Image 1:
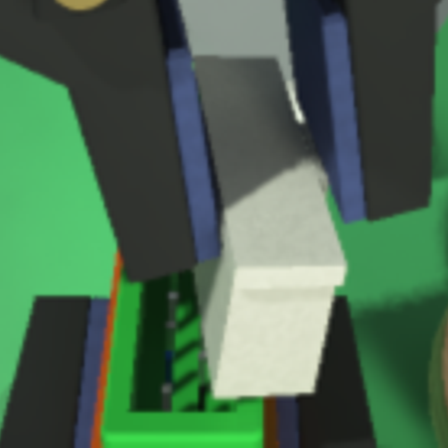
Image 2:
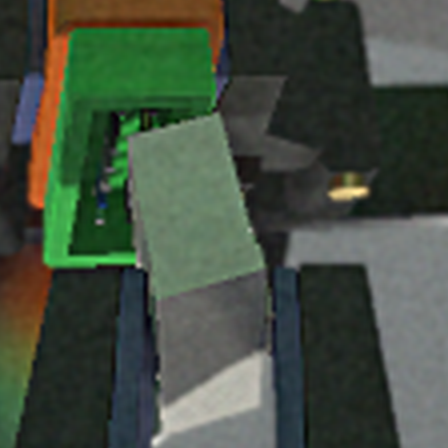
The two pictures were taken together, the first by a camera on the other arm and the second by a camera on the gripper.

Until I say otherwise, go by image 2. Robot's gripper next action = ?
Swing the grasped plug's tail end 8.0° left, pivoting on its leading end. Turn it 9.5° clockwise, as seen from its tail end. Move the grasped plug 5 mm left and 1 mm closer to the camera. Then slide it straight in.
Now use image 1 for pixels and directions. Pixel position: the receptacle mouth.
[188, 282]
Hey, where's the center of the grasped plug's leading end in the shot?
[237, 272]
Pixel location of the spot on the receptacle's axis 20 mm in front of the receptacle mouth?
[186, 101]
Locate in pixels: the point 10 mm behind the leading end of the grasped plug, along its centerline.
[252, 185]
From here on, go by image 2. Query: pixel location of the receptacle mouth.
[126, 185]
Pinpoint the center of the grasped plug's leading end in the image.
[175, 192]
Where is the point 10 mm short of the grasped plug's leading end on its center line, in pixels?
[200, 304]
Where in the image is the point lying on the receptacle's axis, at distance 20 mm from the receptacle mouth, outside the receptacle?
[137, 433]
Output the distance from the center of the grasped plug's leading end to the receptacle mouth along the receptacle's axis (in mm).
1
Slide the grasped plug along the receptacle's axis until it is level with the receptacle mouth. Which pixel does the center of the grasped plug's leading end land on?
[174, 183]
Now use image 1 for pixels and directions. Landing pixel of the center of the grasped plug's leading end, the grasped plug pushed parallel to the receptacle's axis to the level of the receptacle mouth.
[237, 280]
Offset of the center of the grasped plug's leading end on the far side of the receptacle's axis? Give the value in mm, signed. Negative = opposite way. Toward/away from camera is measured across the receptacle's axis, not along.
0
